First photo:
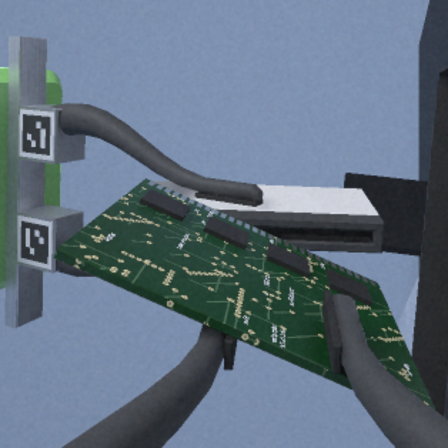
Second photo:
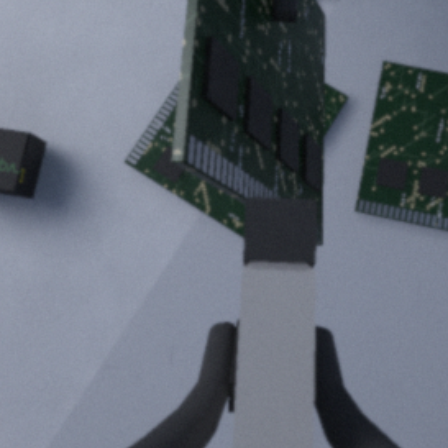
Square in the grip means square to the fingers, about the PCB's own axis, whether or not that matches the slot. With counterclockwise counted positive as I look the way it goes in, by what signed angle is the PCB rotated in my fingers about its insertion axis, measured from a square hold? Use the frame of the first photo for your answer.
-22°
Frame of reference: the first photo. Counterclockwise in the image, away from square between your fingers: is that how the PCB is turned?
No
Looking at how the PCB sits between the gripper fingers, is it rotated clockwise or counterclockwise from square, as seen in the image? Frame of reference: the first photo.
Clockwise
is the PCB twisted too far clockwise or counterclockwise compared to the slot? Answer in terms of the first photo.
clockwise
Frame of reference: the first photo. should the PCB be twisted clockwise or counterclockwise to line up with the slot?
counterclockwise
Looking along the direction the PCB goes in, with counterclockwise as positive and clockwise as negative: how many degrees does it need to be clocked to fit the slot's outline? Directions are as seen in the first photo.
22°
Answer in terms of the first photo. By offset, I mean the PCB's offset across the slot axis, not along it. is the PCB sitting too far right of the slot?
yes
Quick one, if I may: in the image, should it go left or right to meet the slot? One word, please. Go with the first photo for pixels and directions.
left
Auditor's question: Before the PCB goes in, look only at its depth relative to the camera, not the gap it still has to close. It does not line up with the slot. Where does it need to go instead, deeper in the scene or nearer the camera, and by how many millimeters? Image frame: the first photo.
Deeper in the scene, 2.1 mm
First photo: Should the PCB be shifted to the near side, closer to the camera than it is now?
No
